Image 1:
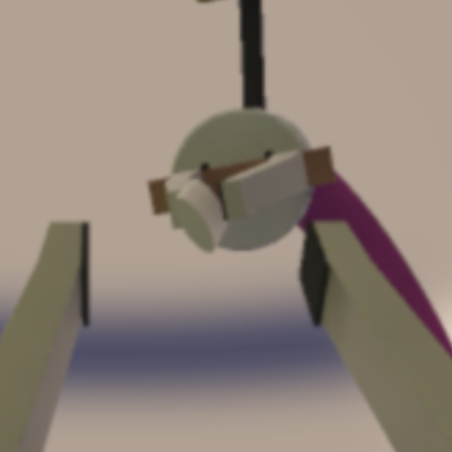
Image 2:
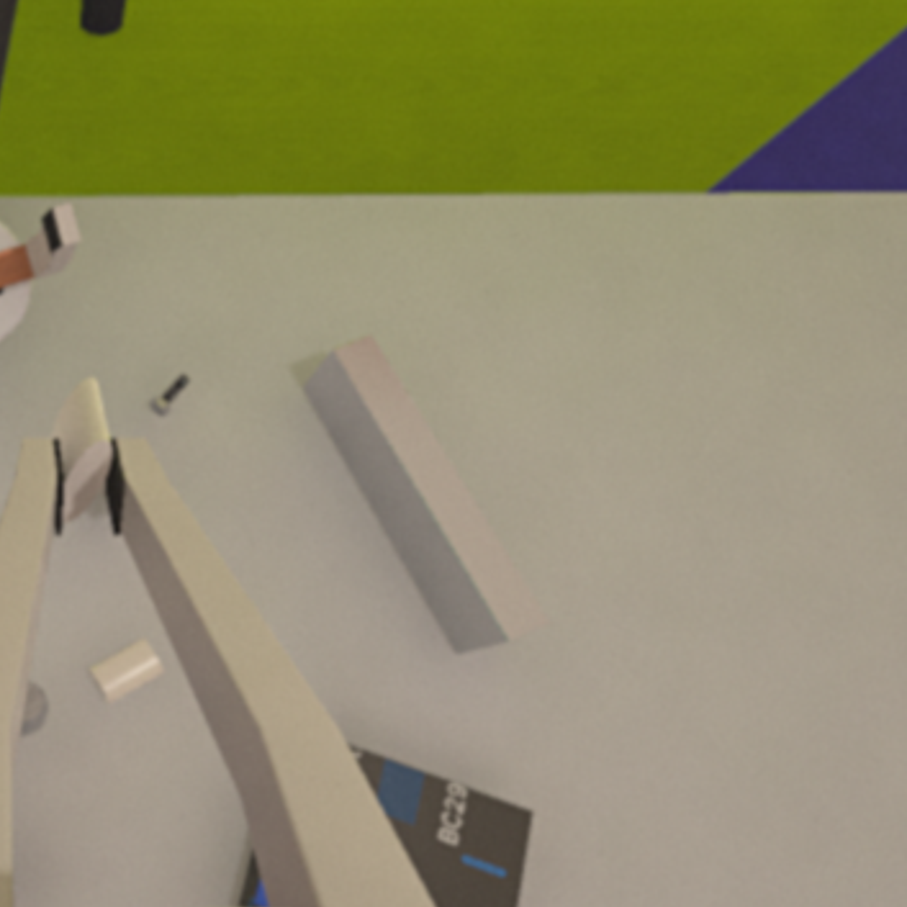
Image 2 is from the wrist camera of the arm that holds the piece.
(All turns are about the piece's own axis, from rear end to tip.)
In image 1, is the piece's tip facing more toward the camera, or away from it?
Toward
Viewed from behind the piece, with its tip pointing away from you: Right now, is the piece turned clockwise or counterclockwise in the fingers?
Clockwise
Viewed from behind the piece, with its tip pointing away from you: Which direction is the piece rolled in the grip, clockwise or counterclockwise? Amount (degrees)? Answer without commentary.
22 deg clockwise
